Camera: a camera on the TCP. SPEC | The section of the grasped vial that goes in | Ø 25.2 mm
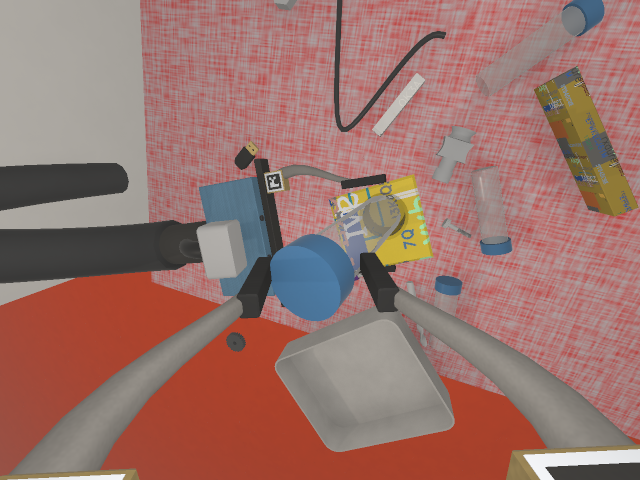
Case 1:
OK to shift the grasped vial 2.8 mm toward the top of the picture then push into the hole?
Not yet. That move goes the wrong way. Tilt the grasped vial's back end 12 deg to the right and 9 deg toward the top of the picture, pivoting on its tip. Move the grasped vial 2.8 mm toward the bottom of the picture. Then guide it straight in.
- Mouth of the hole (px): x=383, y=216
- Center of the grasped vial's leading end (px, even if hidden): x=380, y=214
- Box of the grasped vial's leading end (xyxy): [364, 197, 398, 231]
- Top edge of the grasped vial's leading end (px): x=381, y=197
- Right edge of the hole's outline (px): x=405, y=217
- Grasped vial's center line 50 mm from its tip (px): x=350, y=241
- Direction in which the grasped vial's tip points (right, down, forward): [0.49, -0.33, 0.81]
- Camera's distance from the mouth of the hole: 19.0 cm
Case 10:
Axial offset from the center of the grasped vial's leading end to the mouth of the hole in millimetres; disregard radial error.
Unclear when looking along the axis: probably 0 to 20 mm. A look from the side would help.
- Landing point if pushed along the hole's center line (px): x=382, y=212
